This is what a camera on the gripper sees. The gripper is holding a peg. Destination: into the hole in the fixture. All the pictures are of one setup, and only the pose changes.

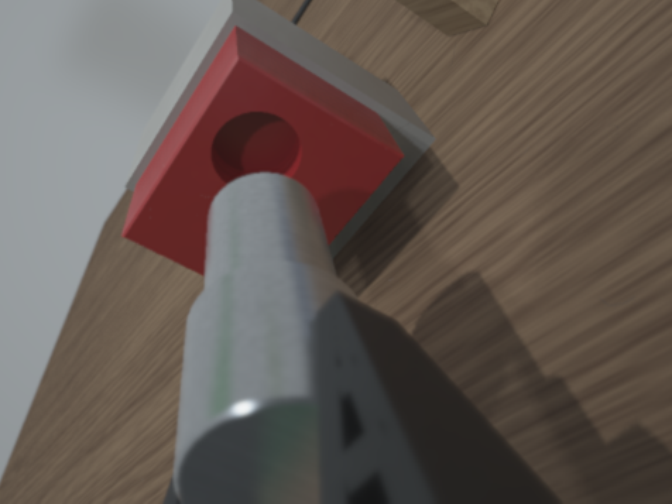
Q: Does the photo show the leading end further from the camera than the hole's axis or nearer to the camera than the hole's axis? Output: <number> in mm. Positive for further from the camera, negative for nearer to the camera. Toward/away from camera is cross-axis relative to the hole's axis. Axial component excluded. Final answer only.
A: 0

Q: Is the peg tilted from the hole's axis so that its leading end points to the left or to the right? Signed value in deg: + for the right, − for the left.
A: 0

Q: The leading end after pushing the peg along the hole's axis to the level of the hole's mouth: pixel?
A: (256,153)

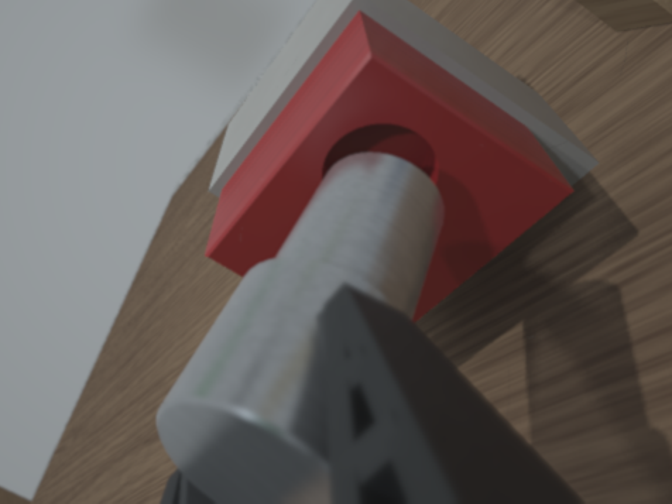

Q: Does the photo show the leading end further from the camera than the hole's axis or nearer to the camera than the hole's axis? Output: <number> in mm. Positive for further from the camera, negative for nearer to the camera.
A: 0

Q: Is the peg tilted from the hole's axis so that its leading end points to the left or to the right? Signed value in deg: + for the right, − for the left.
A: 21

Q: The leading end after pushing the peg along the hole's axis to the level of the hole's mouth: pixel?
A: (379,174)

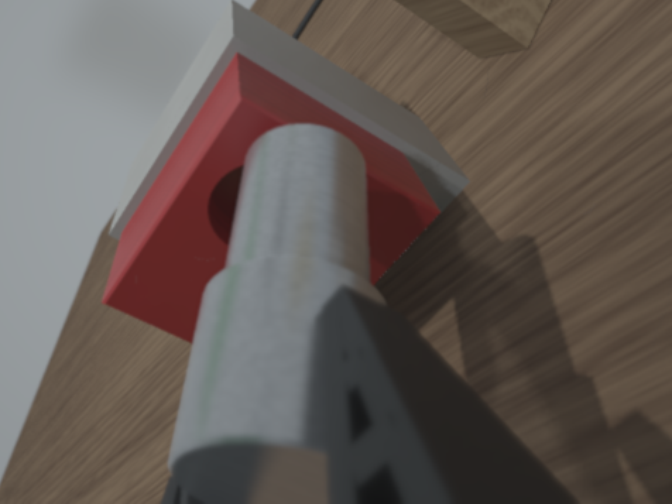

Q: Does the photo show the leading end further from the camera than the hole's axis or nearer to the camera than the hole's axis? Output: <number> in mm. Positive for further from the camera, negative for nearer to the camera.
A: -11

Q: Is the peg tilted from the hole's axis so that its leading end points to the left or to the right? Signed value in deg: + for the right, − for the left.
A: 12

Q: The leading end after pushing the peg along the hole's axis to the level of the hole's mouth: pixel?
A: (301,153)
